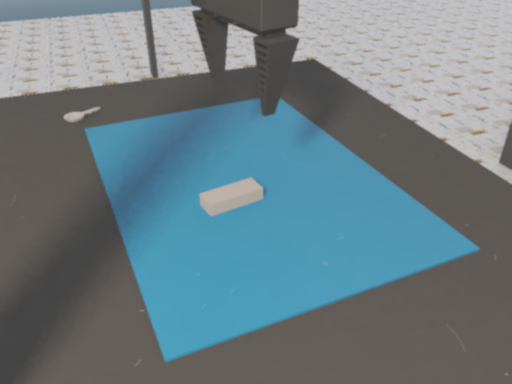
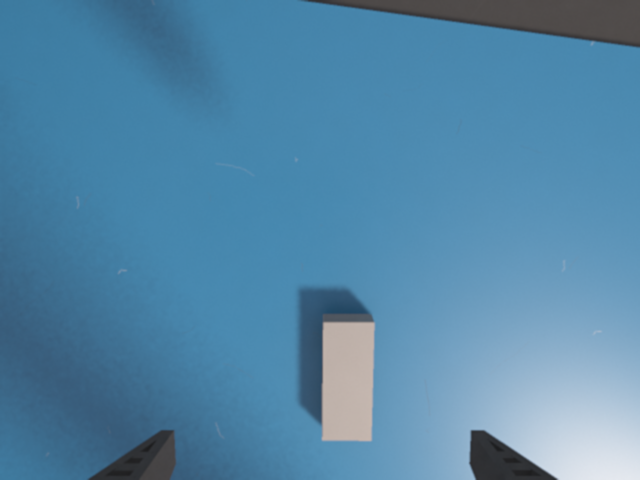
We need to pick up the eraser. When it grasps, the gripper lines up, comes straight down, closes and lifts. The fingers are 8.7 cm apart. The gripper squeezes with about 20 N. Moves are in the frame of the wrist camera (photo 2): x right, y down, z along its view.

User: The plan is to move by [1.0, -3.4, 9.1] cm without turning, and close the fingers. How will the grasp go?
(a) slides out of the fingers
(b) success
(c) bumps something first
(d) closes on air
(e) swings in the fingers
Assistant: d

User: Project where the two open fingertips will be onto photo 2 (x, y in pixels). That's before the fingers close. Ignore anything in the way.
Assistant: [251, 296] and [435, 296]

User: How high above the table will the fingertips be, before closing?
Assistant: 0.7 cm

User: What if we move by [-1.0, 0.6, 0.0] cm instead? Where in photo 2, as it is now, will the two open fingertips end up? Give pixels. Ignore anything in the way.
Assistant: [140, 466] and [435, 465]

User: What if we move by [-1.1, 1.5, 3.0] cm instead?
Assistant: [167, 454] and [412, 454]

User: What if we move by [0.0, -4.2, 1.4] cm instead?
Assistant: [187, 298] and [457, 298]

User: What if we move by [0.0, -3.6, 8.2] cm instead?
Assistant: [226, 296] and [416, 295]

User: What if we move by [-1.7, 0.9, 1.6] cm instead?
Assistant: [136, 454] and [402, 454]

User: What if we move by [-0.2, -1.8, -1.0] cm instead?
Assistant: [158, 398] and [474, 397]

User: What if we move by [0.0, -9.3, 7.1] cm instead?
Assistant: [221, 167] and [421, 166]
